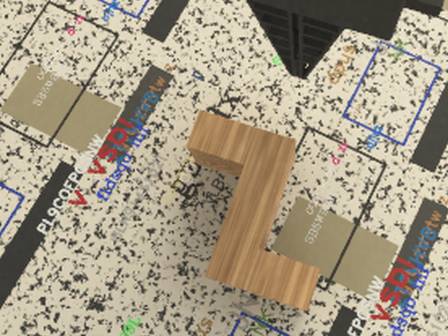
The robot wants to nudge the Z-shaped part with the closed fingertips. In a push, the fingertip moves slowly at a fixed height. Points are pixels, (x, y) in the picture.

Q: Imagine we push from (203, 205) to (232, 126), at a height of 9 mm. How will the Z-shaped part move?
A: It slides, and turns clockwise by about 15° (seen from above).
